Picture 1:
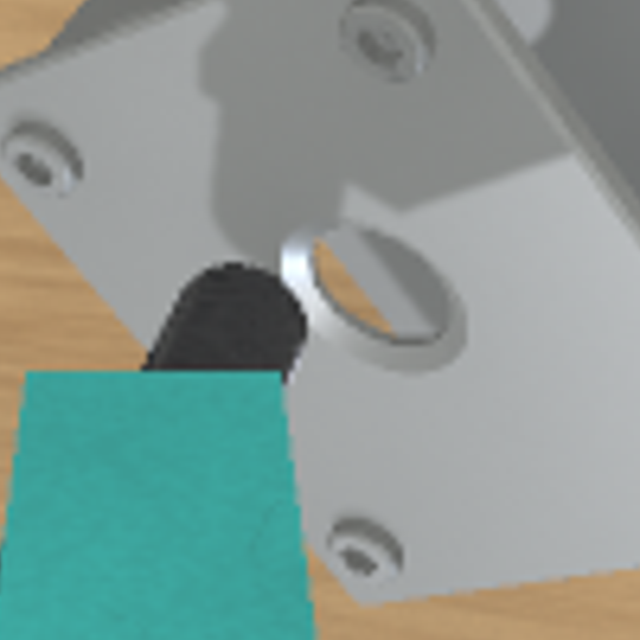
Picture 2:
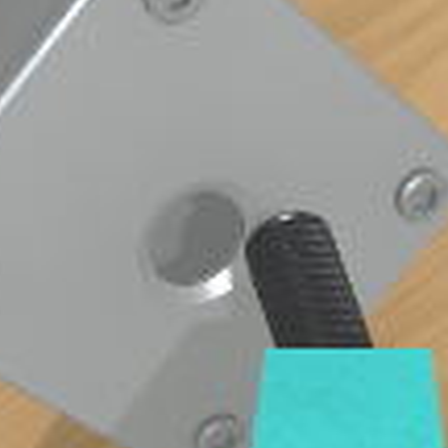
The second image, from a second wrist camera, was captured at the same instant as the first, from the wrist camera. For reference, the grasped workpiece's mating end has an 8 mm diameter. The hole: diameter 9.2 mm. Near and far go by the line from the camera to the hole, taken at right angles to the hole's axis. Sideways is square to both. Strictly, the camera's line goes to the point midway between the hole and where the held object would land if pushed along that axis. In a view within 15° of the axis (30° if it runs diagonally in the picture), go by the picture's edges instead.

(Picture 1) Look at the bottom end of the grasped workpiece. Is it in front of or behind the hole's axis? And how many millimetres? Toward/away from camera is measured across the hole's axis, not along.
behind, 2.7 mm
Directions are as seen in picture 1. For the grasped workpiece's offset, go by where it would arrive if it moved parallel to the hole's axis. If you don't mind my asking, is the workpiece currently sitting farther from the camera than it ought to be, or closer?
farther
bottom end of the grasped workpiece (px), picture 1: (244, 318)
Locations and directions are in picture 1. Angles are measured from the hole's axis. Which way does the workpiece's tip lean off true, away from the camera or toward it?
Away
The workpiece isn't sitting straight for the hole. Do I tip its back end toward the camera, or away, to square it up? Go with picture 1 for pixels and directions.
Away
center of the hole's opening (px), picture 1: (373, 297)
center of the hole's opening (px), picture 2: (201, 243)
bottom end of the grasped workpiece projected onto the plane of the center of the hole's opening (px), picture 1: (279, 267)
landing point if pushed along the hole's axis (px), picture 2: (263, 218)
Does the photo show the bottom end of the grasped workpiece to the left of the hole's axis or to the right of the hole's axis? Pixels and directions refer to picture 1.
left
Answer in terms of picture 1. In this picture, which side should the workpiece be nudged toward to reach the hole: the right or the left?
It should be nudged toward the right.
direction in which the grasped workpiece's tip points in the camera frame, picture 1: [0.28, -0.59, 0.76]
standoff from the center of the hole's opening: 4.5 mm
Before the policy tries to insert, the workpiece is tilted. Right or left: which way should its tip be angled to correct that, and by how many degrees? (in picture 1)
Right, 6 degrees
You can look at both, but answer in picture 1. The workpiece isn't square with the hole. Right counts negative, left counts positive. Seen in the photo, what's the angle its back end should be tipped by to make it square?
6°
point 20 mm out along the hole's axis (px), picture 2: (309, 359)
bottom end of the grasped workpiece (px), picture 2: (286, 241)
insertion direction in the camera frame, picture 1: [0.48, -0.71, 0.51]
